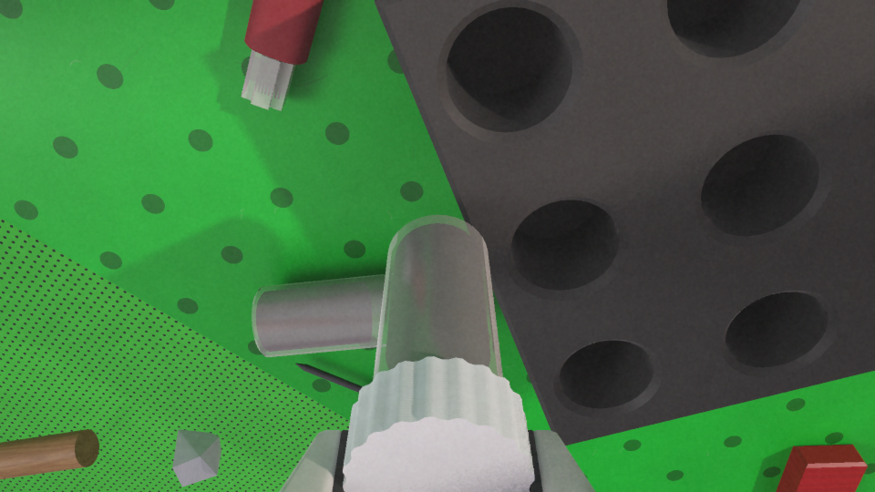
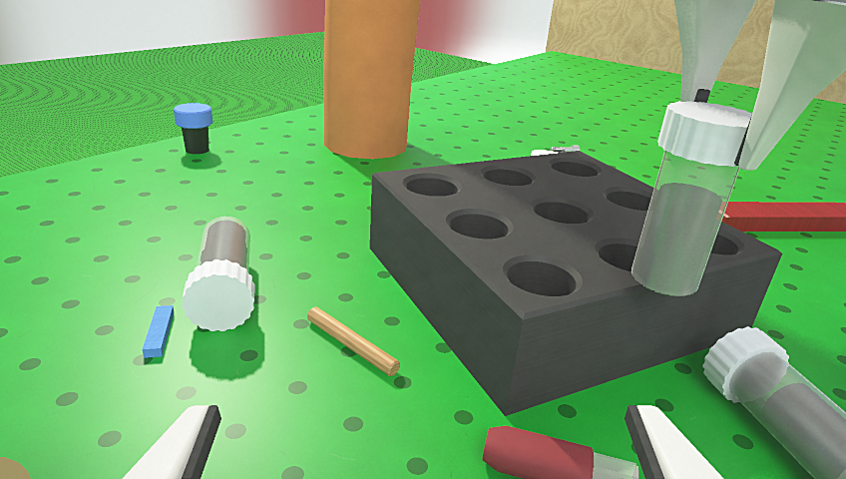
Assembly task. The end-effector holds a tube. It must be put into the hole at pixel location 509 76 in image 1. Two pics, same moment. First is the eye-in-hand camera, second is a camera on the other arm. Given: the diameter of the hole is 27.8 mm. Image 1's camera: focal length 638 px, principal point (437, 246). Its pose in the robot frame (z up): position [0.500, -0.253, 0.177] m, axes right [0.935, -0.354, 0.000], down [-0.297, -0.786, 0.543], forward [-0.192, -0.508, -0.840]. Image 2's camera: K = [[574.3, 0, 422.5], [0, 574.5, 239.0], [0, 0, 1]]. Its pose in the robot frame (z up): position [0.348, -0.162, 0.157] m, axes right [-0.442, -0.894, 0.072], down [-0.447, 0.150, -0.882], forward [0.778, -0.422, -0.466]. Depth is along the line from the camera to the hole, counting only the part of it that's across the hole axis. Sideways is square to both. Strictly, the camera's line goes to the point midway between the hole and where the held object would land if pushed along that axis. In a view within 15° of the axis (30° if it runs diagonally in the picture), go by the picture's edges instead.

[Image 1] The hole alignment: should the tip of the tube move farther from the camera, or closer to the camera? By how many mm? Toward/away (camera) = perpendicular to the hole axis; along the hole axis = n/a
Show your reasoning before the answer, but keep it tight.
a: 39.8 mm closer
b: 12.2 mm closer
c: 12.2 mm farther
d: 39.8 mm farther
Image 1: leading end at (438, 255), hole at (509, 76)
Image 2: leading end at (663, 280), hole at (542, 274)
Let g be the gap along the axis, d the offset away from image 1's camera, and s the offset to the right in image 1
s ≈ -20.5 mm
In image 1 it looks 34.8 mm out along the axis: 0.33 g + 0.92 d + 0.21 s = 34.8
In image 2 it looks 6.9 mm out along the axis: 0.87 g + 0.23 d + 0.43 s = 6.9
Solving: g = 7.5 mm, d = 39.8 mm
=> a
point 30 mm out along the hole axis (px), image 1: (525, 130)
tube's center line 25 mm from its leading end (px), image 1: (438, 322)
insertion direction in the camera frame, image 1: [0.00, -0.54, 0.84]
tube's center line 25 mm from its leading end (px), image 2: (682, 221)
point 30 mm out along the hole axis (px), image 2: (555, 206)
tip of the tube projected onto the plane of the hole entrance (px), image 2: (658, 296)
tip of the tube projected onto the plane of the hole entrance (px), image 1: (437, 239)
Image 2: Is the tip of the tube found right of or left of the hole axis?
right
